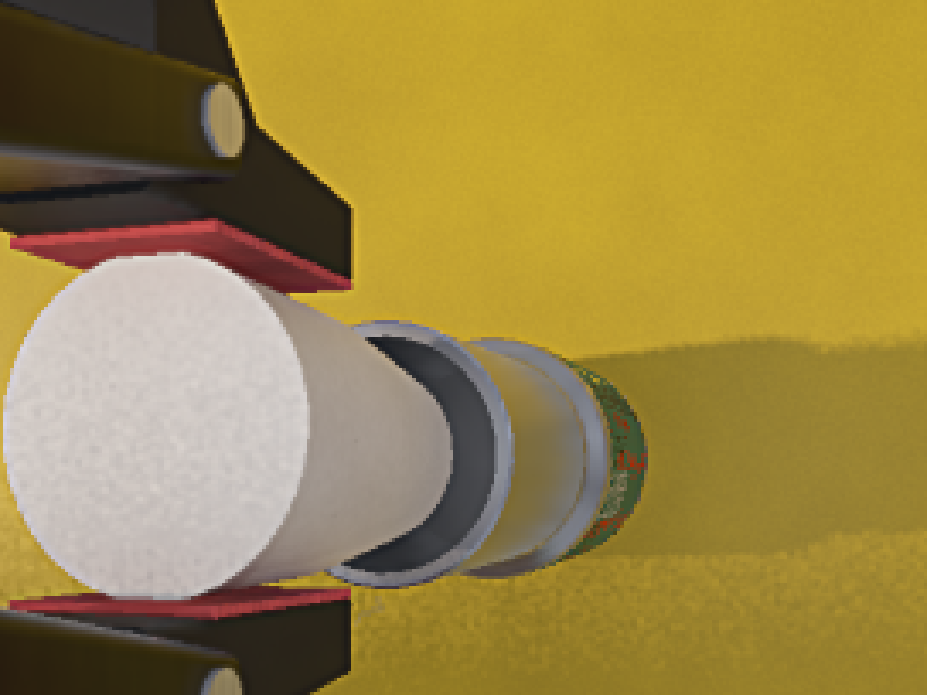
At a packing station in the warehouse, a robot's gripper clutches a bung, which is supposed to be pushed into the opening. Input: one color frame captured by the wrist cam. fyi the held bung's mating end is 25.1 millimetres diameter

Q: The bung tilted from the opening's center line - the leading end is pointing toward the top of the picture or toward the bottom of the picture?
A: down
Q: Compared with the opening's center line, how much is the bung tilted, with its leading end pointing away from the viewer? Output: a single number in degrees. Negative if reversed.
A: -3
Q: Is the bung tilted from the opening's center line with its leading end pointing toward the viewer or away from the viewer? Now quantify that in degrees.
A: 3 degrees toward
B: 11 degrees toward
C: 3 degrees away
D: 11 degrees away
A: A
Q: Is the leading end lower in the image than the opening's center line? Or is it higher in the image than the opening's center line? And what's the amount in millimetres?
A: 0.0 mm
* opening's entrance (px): [381, 455]
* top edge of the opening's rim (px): [385, 336]
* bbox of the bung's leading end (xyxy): [290, 367, 452, 541]
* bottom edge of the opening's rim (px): [377, 573]
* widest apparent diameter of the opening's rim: 237 px
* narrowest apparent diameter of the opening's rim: 223 px
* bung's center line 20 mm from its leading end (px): [287, 444]
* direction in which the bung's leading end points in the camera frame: [0.32, 0.00, 0.95]
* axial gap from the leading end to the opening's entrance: 0.8 mm
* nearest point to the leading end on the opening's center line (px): [379, 455]
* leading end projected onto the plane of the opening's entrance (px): [372, 454]
